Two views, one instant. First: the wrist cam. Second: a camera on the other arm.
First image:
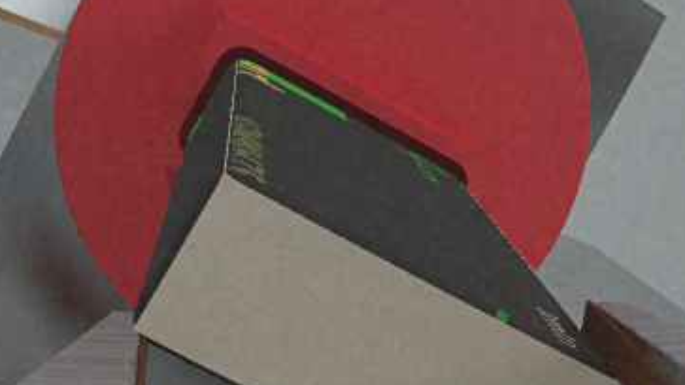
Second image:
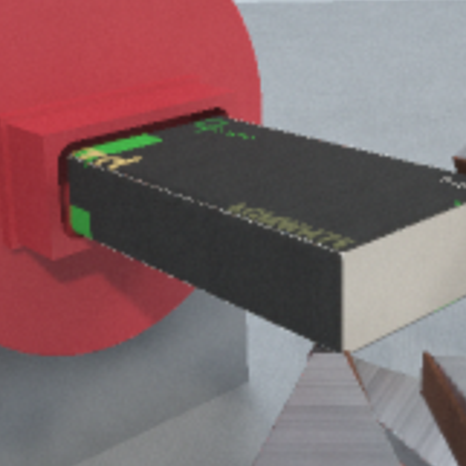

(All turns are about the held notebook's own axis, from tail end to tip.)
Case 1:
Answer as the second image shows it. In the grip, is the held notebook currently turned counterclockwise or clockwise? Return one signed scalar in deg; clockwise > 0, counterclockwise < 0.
28

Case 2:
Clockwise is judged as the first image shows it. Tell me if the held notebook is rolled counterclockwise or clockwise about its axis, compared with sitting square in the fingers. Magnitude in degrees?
28° clockwise

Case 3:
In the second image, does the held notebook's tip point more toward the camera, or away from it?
Away
